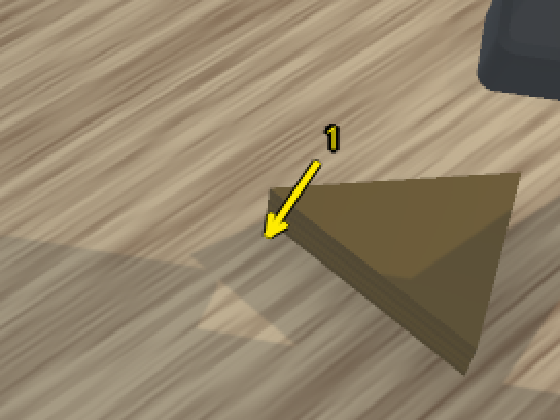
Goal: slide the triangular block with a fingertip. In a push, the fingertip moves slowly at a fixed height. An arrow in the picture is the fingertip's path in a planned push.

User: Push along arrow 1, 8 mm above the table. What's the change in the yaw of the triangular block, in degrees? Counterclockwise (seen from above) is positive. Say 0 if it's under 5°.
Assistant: 25
